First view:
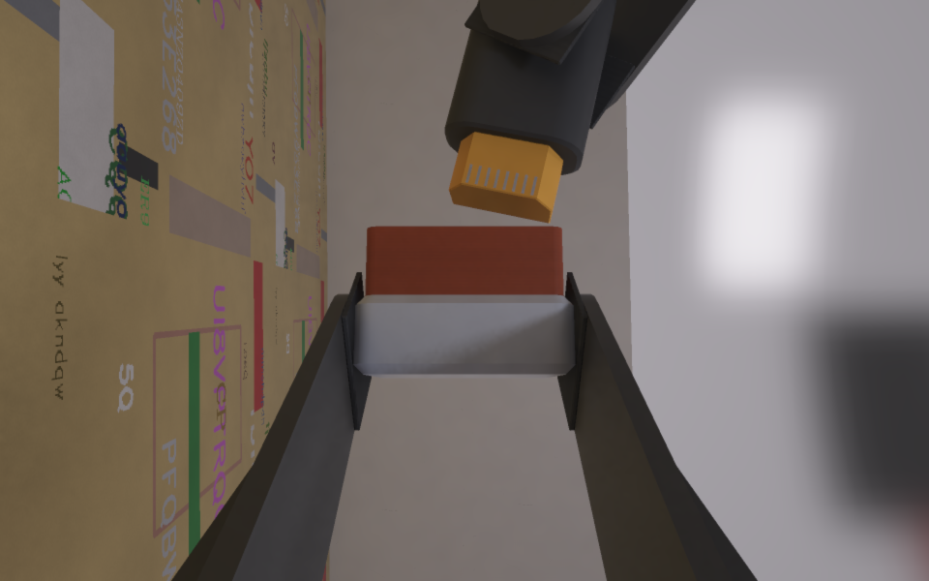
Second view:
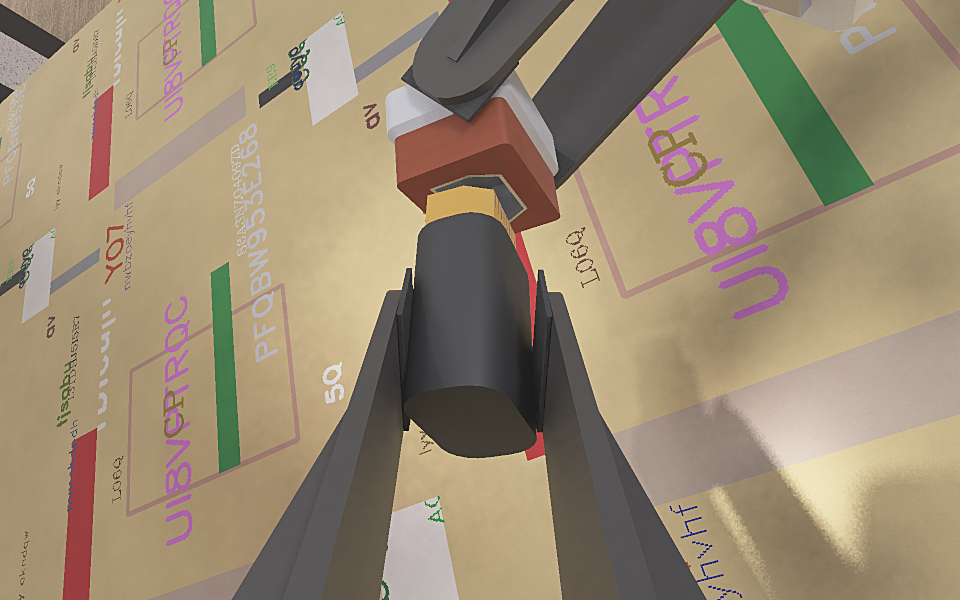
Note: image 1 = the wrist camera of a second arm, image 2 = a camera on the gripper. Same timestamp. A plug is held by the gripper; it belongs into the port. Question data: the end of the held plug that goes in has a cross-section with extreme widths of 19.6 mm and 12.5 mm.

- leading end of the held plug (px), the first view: (499, 203)
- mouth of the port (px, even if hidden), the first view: (464, 245)
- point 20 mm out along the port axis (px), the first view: (464, 143)
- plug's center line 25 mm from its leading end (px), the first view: (528, 83)
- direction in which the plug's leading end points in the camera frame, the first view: [-0.23, 0.96, -0.17]
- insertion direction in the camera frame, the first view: [0.00, 0.99, -0.17]
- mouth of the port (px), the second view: (483, 202)
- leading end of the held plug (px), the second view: (475, 220)
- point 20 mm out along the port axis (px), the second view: (493, 285)
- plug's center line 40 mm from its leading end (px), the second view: (473, 397)
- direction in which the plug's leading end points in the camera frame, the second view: [0.00, -0.80, 0.59]
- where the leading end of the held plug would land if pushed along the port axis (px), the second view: (472, 187)
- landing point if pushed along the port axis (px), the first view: (500, 244)
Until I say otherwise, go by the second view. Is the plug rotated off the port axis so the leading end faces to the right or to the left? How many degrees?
right, 5°
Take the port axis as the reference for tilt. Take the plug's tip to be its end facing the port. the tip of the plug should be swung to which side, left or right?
left
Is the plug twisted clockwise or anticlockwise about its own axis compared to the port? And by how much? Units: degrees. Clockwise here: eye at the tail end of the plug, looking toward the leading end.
clockwise, 5°
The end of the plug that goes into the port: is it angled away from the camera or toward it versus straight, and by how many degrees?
Away from the camera, 13°
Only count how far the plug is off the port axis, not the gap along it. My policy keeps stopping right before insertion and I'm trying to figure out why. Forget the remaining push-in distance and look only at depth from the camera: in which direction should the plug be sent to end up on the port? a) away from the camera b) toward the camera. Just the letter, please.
a
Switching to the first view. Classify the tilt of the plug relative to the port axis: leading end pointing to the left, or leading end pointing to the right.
left
